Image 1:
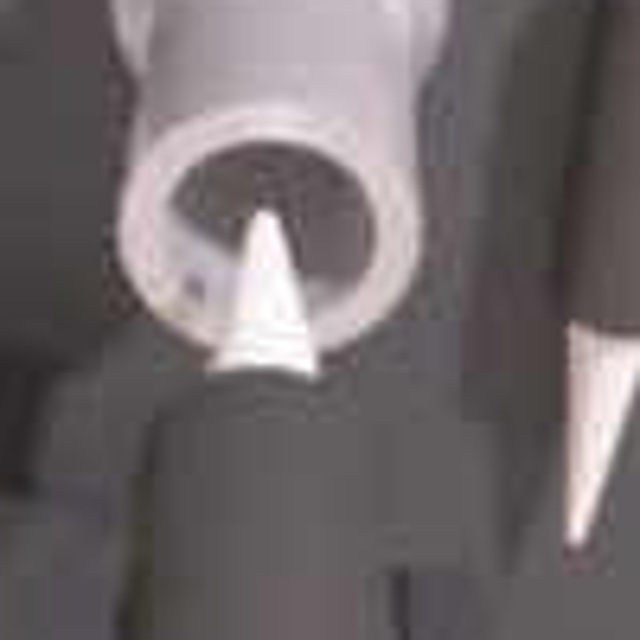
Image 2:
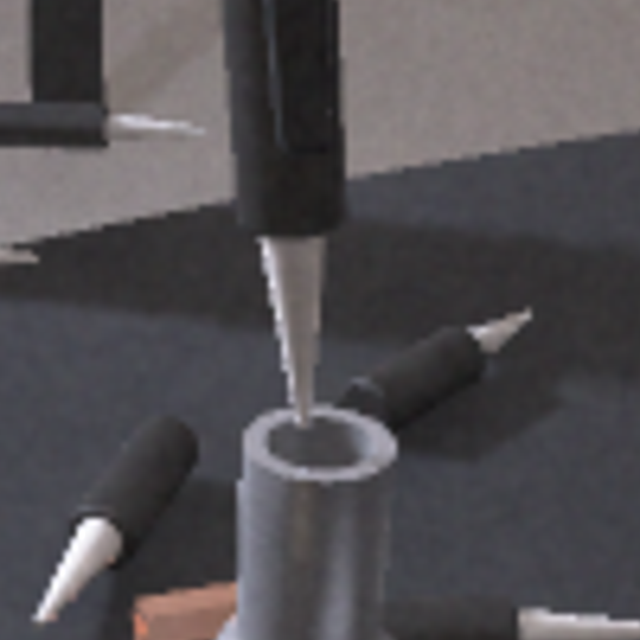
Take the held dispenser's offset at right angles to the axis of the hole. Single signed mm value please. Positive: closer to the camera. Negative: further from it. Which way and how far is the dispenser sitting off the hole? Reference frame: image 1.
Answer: 2.7
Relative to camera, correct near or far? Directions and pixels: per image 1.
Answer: Far
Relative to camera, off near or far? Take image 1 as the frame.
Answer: Near
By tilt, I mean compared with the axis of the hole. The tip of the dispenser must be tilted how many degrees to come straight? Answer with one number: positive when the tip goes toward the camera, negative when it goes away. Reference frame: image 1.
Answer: +5°
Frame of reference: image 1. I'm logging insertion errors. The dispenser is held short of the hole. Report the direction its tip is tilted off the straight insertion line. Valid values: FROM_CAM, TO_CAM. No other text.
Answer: FROM_CAM
